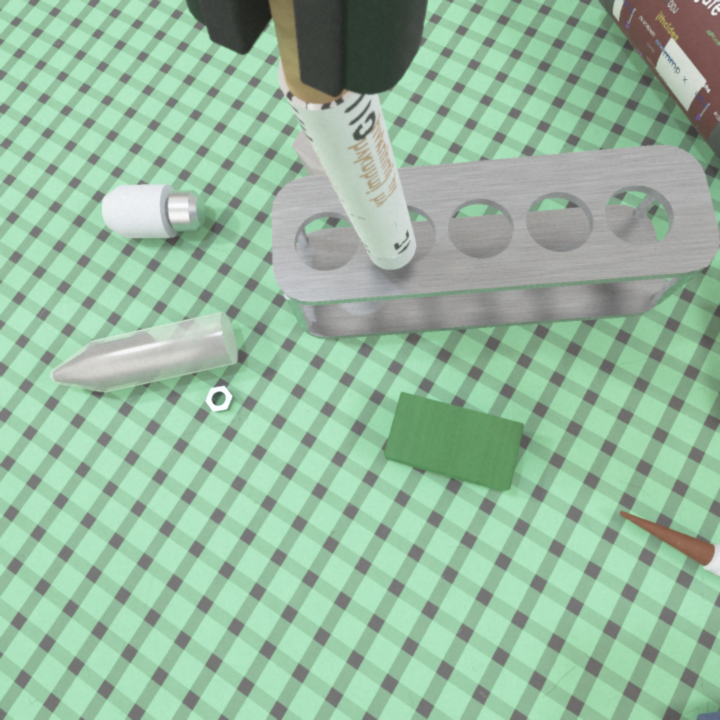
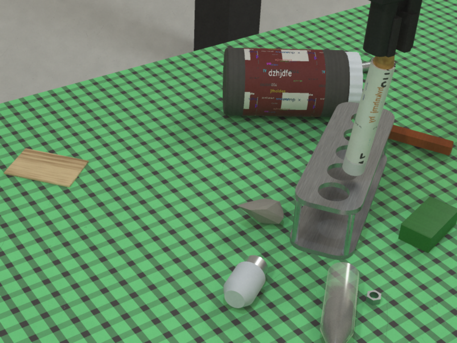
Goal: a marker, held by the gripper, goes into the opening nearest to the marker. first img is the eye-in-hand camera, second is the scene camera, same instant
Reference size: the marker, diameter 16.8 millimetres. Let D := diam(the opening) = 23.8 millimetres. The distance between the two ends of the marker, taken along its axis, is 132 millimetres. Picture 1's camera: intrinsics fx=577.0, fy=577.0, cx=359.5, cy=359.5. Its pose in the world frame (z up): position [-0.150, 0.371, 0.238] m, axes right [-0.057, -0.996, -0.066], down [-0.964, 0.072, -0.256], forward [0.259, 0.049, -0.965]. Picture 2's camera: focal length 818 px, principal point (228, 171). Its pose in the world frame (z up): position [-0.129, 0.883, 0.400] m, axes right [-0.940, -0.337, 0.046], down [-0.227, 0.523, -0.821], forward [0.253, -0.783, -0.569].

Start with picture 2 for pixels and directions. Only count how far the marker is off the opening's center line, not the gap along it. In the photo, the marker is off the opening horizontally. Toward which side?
The right side
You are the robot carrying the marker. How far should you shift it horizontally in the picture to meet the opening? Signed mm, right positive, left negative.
-7.6 mm
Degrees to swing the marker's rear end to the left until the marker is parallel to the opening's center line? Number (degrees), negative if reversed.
5
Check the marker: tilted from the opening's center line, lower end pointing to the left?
Yes
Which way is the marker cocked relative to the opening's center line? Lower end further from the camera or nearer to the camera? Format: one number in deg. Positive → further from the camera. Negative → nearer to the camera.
8
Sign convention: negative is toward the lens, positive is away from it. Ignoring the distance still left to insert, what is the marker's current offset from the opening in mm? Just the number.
-5.7
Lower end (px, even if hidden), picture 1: (392, 247)
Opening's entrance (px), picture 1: (403, 234)
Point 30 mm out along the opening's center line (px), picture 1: (403, 189)
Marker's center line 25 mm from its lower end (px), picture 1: (381, 220)
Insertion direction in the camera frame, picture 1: [0.07, 0.26, 0.96]
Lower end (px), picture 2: (353, 169)
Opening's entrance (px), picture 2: (342, 171)
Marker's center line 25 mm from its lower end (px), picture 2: (360, 144)
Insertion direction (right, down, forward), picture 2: [-0.05, 0.82, 0.57]
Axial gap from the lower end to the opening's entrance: 7.7 mm
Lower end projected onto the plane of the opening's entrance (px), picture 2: (351, 177)
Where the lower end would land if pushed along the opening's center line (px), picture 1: (392, 256)
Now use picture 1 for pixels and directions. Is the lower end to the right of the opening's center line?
No
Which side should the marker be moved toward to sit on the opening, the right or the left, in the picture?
right
